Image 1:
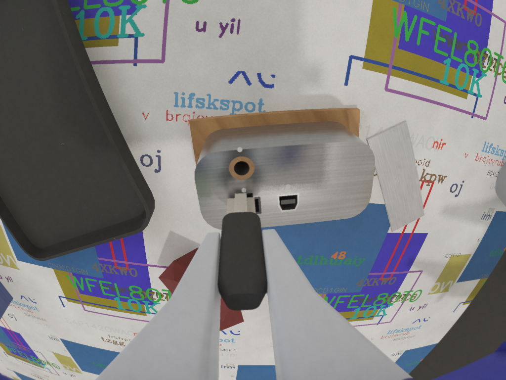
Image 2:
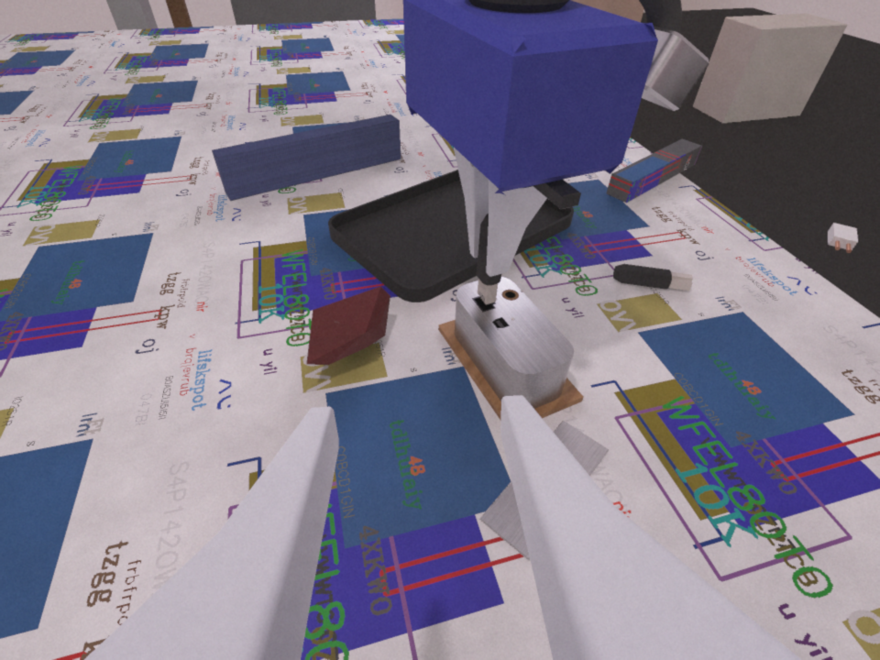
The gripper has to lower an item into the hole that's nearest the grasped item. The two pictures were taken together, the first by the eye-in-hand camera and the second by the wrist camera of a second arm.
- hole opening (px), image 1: (245, 206)
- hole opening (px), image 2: (483, 303)

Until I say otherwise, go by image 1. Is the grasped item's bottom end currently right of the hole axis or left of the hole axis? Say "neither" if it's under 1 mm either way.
left

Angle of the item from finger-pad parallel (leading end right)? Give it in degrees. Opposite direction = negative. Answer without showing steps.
0.3
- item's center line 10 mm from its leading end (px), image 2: (487, 284)

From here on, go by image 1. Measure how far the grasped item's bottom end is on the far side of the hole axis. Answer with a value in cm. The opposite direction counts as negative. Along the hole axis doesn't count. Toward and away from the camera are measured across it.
-0.26

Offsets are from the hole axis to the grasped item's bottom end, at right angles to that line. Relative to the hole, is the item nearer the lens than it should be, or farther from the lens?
Nearer

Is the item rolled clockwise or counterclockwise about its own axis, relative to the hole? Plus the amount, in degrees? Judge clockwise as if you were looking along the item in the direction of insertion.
2.1 degrees clockwise
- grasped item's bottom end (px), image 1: (241, 204)

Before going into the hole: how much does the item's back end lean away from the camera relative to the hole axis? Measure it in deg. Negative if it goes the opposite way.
0.0
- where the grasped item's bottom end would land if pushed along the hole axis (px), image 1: (241, 201)
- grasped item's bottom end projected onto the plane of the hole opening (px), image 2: (486, 300)
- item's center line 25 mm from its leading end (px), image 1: (241, 239)
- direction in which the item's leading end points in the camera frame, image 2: [-0.01, 0.72, 0.69]
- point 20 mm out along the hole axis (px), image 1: (246, 233)
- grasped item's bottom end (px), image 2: (486, 297)

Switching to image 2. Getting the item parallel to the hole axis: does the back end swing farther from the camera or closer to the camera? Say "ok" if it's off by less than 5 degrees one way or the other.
ok
